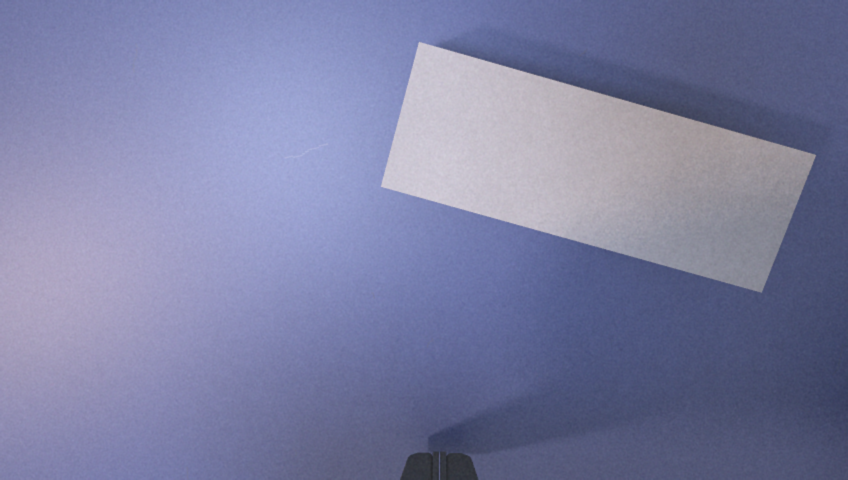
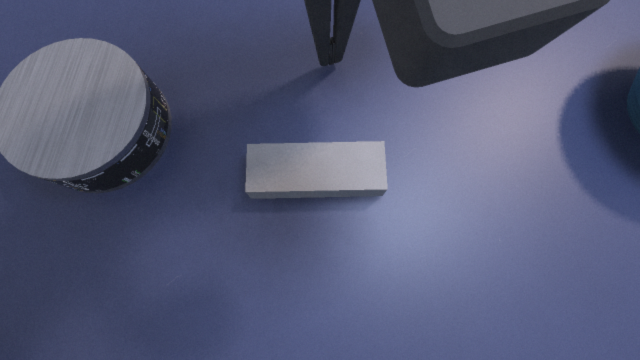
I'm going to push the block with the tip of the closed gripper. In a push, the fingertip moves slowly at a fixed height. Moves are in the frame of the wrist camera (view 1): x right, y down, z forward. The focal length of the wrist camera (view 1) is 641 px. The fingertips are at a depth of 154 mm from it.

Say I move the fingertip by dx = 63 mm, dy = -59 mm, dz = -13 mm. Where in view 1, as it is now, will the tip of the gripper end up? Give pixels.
(727, 212)

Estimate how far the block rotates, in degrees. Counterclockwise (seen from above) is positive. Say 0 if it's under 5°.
19
